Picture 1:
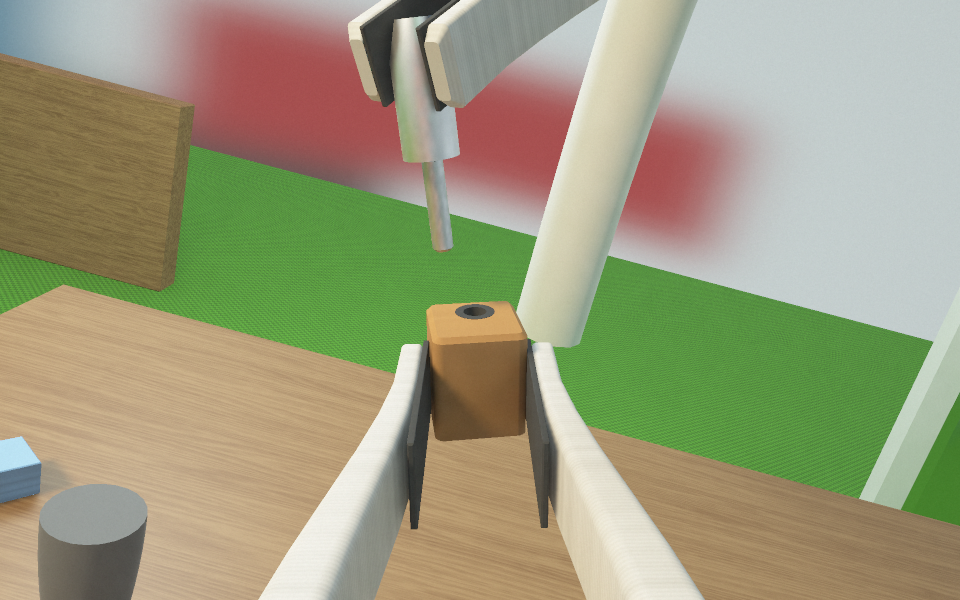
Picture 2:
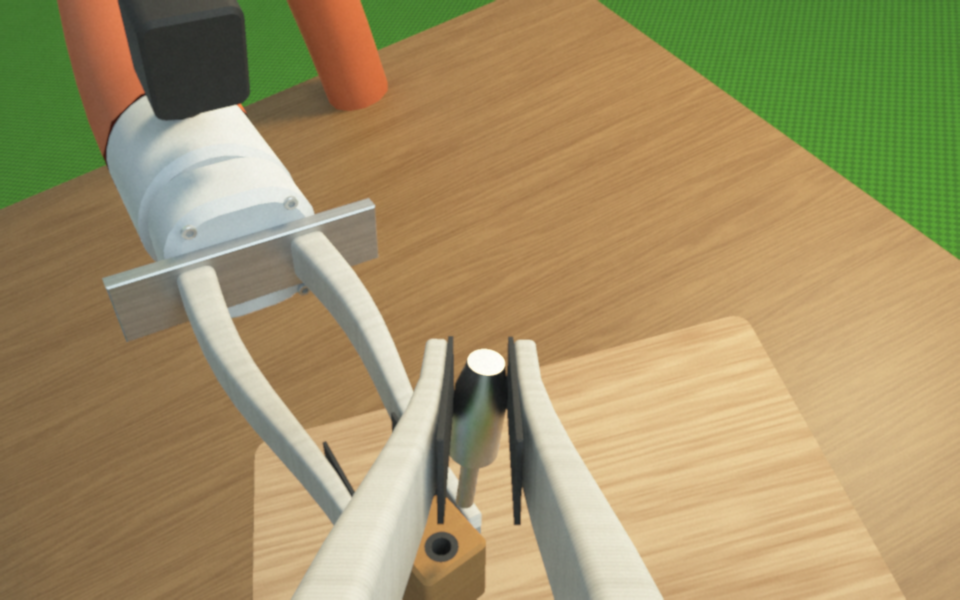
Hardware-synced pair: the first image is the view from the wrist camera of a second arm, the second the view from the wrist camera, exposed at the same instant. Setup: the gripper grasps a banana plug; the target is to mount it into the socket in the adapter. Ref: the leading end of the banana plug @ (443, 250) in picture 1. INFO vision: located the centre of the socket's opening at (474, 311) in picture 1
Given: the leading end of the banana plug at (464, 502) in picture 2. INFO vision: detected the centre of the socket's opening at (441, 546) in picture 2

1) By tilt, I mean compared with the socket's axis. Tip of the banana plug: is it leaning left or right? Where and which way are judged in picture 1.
Right.
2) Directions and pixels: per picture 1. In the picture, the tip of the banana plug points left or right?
right
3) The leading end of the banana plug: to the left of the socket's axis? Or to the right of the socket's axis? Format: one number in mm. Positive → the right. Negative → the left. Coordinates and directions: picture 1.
-6.0
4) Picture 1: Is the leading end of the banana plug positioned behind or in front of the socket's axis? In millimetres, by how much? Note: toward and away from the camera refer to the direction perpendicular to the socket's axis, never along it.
behind, 0.4 mm
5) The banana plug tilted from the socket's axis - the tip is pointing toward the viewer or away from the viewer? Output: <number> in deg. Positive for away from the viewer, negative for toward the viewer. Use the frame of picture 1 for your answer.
-2
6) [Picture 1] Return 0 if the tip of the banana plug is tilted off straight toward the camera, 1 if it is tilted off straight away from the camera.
0
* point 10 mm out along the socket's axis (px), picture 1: (474, 263)
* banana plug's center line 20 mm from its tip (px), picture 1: (430, 145)
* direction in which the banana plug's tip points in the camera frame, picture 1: [0.11, 0.93, 0.34]
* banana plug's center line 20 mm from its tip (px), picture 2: (473, 441)
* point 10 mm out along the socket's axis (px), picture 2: (440, 521)
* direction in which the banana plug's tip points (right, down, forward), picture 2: [-0.11, 0.78, 0.62]
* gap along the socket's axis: 12.7 mm
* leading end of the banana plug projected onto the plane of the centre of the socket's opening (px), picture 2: (464, 535)
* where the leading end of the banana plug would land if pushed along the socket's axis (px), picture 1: (444, 311)
